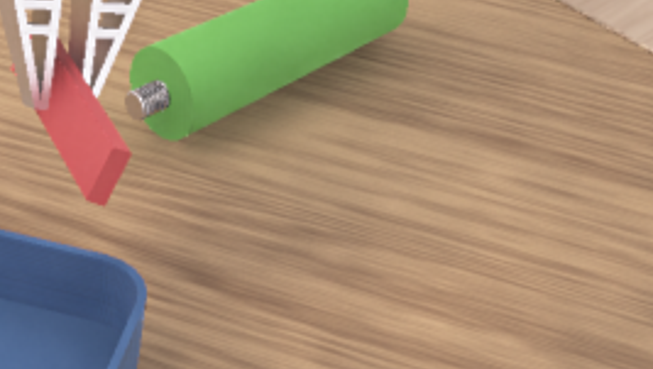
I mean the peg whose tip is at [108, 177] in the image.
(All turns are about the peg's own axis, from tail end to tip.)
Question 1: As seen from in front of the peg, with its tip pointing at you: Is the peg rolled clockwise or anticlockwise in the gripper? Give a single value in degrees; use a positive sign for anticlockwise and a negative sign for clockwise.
-16
